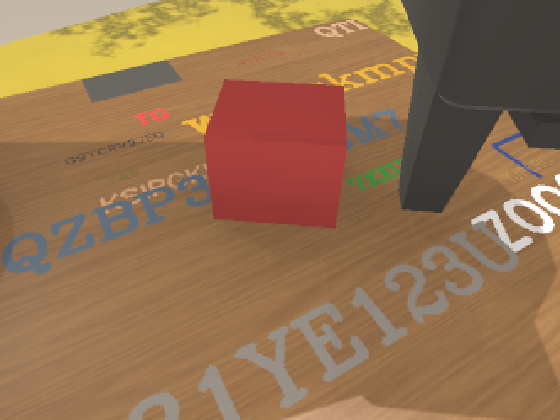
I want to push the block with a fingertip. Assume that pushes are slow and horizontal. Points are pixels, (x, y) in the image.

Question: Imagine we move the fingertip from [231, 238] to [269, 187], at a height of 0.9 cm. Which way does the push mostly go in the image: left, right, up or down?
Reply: up

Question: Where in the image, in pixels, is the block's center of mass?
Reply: [278, 152]

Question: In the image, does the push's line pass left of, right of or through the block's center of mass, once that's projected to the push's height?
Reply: Through it

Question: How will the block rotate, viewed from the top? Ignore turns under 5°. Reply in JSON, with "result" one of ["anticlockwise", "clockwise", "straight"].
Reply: {"result": "straight"}
